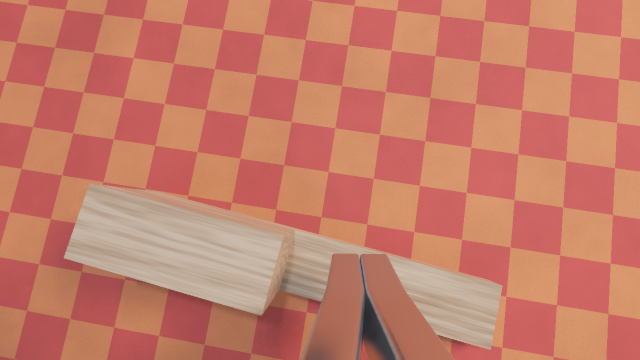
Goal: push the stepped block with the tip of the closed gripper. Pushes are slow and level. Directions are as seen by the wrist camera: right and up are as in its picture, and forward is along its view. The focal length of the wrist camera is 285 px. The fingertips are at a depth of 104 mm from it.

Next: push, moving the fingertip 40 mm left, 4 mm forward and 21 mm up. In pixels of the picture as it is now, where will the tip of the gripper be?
(250, 220)

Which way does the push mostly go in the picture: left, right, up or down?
left

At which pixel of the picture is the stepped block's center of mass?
(248, 252)

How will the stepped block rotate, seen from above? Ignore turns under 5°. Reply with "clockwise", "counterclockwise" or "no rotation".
counterclockwise
